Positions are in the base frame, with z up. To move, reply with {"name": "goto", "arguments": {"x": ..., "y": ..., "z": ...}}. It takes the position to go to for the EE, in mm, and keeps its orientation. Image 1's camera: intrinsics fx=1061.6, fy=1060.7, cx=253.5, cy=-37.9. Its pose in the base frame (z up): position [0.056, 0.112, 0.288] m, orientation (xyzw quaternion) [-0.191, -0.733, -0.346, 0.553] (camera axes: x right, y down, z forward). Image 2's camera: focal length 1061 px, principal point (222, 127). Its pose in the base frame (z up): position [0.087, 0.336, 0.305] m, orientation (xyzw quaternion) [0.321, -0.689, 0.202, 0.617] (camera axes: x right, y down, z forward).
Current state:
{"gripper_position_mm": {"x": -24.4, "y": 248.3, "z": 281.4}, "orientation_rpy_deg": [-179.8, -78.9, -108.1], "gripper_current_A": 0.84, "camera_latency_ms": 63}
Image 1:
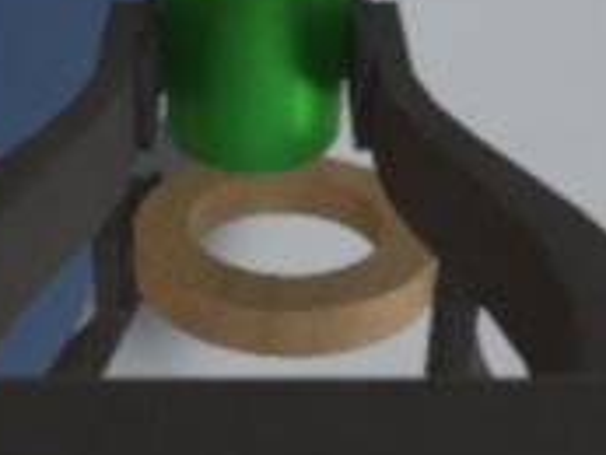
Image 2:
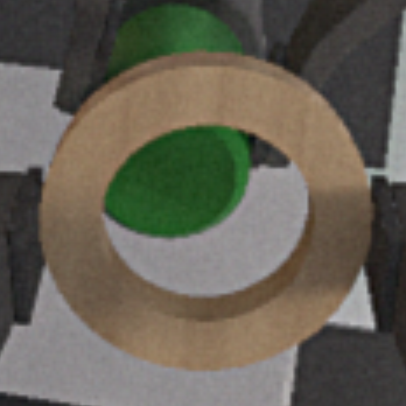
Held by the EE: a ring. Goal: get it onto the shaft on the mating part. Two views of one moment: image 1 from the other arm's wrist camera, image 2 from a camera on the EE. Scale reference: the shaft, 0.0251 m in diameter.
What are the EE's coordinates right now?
{"x": -24.4, "y": 248.3, "z": 281.4}
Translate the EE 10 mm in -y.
{"name": "goto", "arguments": {"x": -24.4, "y": 238.3, "z": 281.4}}
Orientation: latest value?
[-179.8, -78.9, -108.1]
